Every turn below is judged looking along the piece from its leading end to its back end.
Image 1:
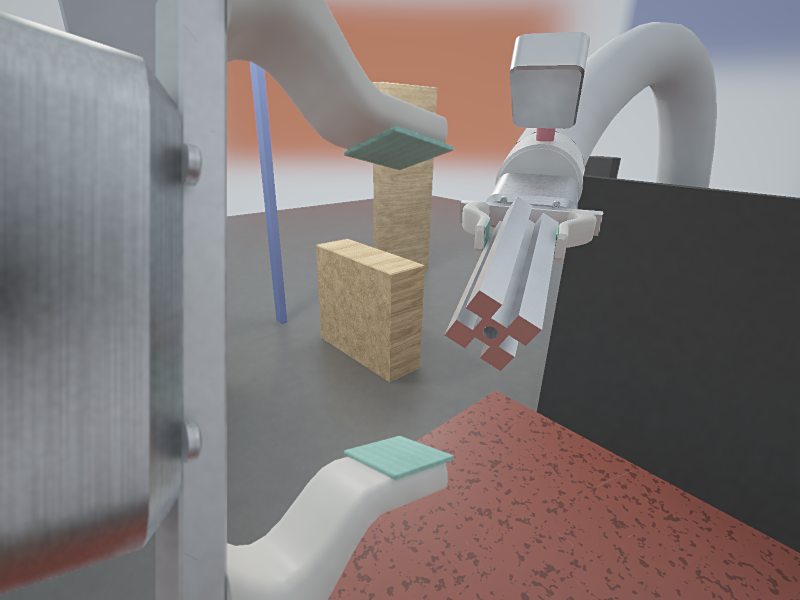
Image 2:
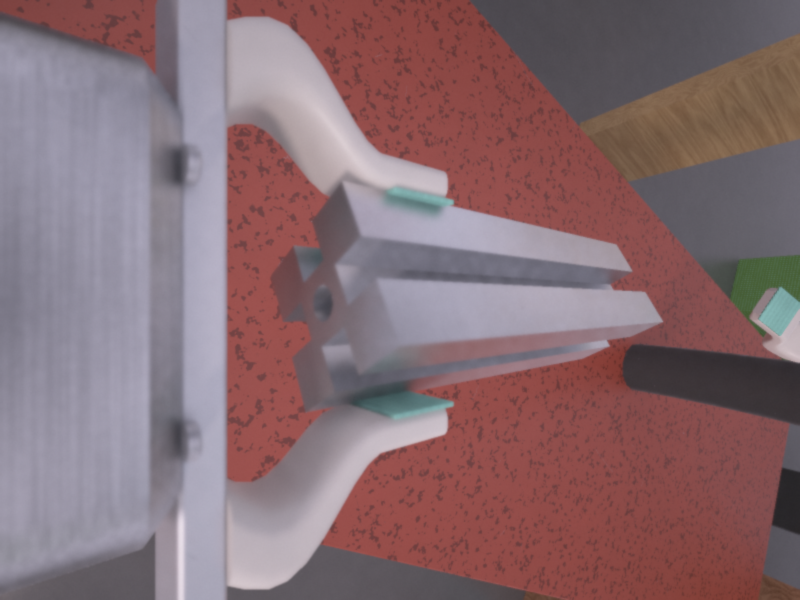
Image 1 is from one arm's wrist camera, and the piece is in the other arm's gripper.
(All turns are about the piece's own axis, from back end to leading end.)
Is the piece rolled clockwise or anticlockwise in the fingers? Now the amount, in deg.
clockwise, 29°
